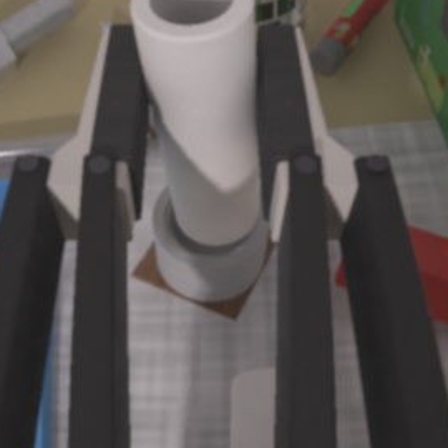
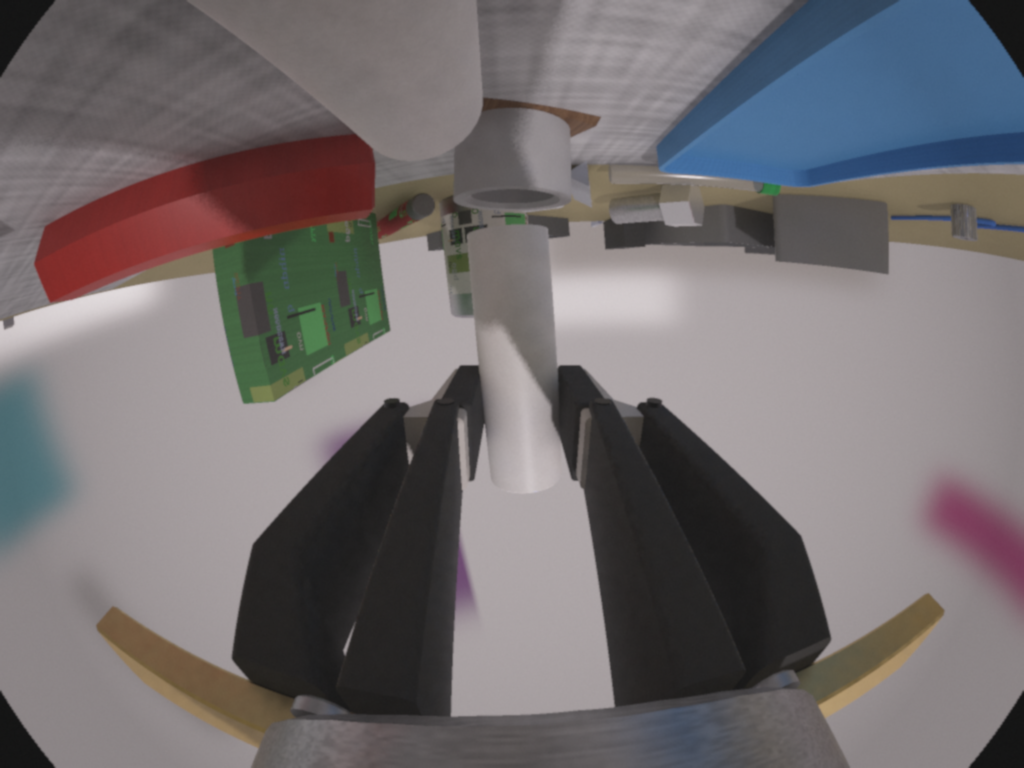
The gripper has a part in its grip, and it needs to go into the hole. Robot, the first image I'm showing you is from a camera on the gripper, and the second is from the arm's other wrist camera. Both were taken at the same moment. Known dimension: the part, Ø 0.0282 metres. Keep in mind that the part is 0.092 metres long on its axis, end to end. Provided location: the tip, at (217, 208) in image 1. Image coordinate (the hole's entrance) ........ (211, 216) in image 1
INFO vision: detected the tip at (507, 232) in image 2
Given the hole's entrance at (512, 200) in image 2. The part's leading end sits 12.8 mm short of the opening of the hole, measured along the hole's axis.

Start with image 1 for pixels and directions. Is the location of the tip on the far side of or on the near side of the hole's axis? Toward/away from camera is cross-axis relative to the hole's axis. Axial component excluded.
near side
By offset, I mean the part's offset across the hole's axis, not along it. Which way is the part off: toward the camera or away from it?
Toward the camera, 5 mm.
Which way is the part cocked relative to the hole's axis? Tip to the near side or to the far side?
far side
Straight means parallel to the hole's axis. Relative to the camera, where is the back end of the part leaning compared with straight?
Toward the camera
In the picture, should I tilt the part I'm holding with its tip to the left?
Yes
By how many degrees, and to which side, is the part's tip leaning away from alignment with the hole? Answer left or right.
4 degrees, right
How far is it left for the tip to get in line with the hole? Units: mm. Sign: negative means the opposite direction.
2
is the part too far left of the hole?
no
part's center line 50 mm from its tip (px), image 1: (205, 115)
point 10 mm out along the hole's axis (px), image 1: (211, 201)
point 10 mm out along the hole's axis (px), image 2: (512, 226)
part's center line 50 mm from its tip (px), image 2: (518, 371)
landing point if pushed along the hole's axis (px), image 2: (507, 197)
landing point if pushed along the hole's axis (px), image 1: (216, 227)
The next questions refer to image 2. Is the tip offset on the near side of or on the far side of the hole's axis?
near side
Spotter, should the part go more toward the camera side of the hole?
No
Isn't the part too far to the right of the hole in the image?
No
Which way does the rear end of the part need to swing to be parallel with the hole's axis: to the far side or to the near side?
far side
